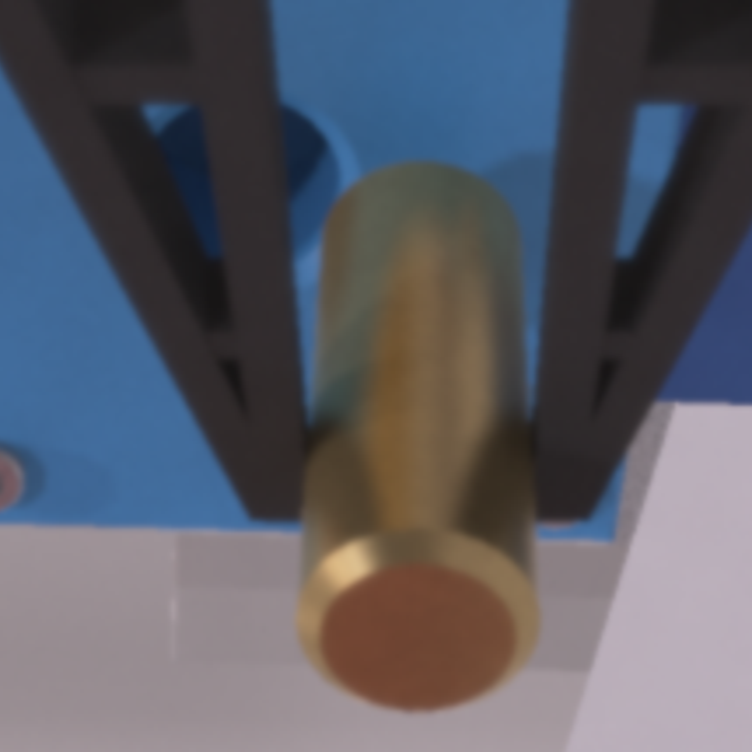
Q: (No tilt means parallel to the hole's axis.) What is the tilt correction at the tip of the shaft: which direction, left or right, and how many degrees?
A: Left, 5°

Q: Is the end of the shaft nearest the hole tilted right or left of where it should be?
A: right

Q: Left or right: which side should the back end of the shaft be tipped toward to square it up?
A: Right

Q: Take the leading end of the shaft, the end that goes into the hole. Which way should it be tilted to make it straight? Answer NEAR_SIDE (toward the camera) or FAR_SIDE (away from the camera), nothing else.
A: FAR_SIDE

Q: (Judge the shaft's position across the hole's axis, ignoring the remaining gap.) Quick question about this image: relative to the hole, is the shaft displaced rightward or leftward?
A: It's displaced rightward.

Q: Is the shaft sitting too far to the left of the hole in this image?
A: No
